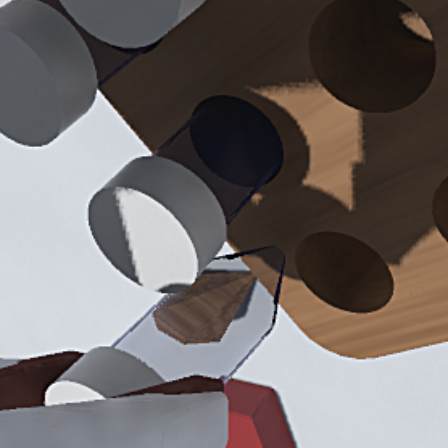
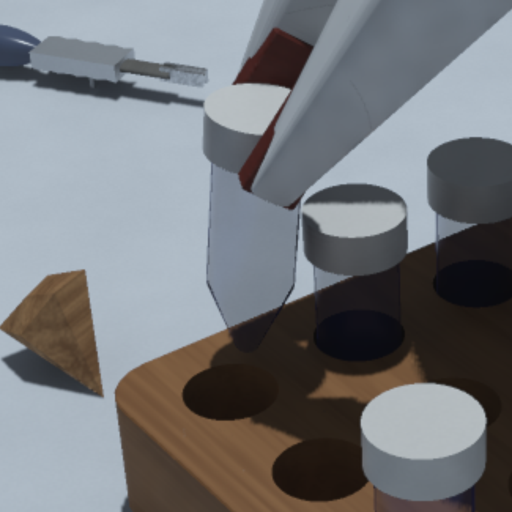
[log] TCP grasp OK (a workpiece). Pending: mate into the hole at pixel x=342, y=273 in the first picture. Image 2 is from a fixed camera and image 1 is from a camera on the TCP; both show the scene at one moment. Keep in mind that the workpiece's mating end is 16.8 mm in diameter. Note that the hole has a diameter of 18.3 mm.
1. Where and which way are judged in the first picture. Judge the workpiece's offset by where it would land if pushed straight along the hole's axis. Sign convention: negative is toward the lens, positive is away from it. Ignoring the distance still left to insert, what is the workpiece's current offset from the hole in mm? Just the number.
4

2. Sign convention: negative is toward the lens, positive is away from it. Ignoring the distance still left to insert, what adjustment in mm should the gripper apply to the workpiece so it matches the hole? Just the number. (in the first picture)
-4

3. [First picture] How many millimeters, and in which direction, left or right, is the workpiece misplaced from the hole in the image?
11 mm, left

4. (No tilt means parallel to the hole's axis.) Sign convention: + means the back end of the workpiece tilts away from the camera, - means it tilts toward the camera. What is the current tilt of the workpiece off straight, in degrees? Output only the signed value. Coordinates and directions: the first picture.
-5

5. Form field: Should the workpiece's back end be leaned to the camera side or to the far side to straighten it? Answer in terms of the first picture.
The back end should be leaned 5° to the far side.

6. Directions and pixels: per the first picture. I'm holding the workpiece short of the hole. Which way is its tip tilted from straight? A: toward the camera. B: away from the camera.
B

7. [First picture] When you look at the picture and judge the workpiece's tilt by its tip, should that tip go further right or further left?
The tip should go further left.

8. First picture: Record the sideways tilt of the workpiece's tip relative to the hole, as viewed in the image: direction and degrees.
Right, 4°

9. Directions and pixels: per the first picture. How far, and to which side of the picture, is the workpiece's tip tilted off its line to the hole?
4° to the right
